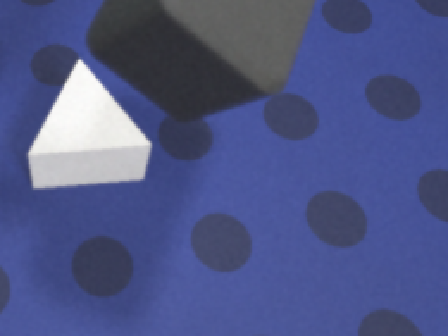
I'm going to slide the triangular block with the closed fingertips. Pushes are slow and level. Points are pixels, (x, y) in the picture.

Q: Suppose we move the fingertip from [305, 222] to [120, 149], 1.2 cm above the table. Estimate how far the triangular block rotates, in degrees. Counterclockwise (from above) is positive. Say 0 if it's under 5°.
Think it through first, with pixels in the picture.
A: In the picture, it goes mostly left.
The center of mass is at [85, 137].
The push's line passes through the center of mass.
Pushing left, through the center of mass, slides it with almost no turn.
Answer: 0
